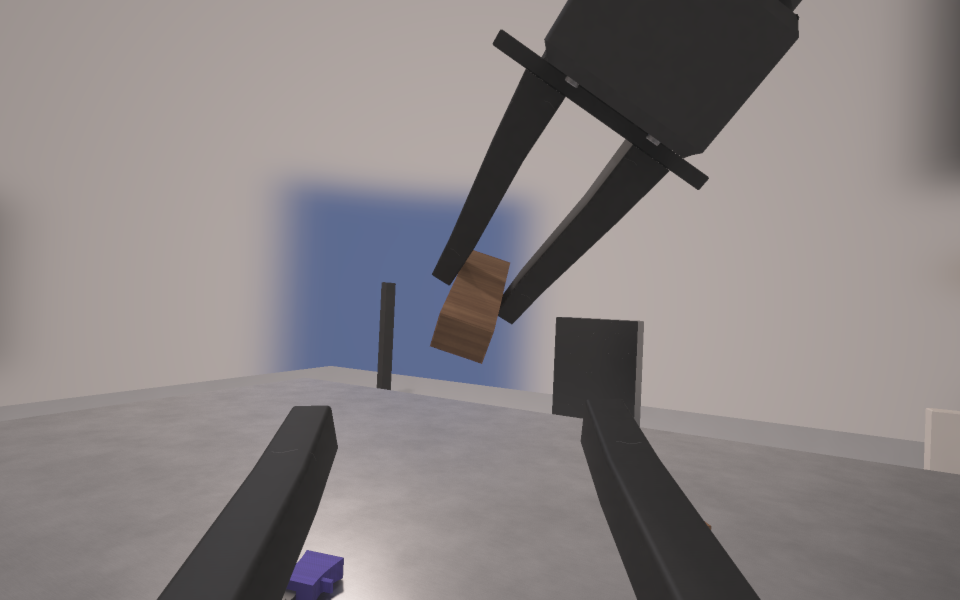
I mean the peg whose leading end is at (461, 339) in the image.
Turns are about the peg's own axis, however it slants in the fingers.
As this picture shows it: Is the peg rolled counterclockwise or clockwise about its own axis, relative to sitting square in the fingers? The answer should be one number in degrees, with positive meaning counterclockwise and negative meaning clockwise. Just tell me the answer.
15
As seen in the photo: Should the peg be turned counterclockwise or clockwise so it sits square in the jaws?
Clockwise
